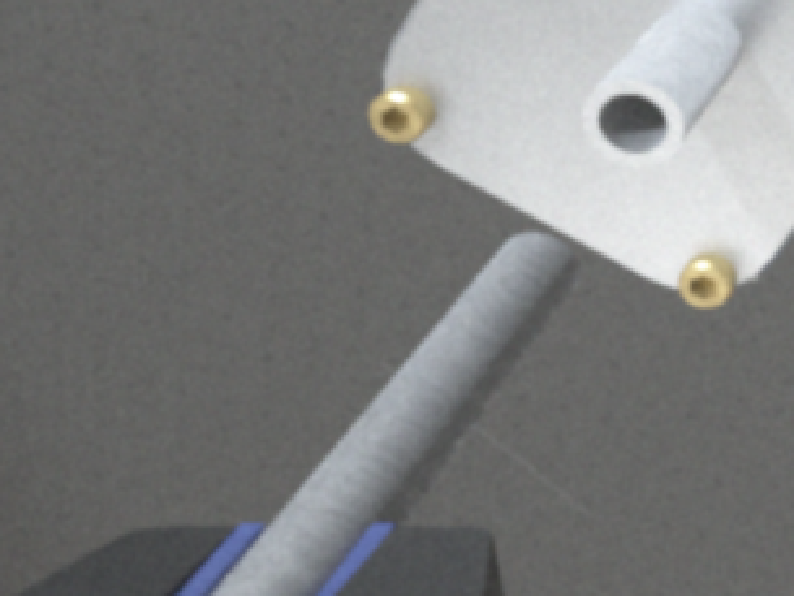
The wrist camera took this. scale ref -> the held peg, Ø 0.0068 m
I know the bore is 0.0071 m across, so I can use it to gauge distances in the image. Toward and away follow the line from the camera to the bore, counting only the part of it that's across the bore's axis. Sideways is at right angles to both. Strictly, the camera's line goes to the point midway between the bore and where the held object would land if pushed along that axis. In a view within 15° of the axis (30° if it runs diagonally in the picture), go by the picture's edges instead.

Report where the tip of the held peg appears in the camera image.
[541, 264]

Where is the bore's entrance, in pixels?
[633, 123]

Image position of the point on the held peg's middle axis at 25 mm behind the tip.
[309, 562]

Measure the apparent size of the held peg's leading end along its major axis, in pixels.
83 px

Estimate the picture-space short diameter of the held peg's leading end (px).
59 px

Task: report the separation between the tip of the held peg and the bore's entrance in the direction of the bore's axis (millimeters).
20.4 mm

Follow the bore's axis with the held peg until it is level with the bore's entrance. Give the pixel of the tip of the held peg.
[653, 122]

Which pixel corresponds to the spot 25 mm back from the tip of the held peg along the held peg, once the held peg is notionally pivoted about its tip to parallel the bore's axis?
[320, 544]

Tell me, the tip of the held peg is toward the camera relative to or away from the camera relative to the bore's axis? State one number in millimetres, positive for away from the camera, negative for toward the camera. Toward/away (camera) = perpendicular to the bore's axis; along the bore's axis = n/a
-1.4

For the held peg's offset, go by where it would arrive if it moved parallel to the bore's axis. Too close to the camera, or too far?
Too close.

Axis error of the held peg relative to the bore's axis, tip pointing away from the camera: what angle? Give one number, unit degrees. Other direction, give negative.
-4.5

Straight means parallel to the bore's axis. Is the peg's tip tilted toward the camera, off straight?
Yes.

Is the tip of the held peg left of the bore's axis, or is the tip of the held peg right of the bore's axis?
Right

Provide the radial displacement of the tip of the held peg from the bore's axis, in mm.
2.0 mm
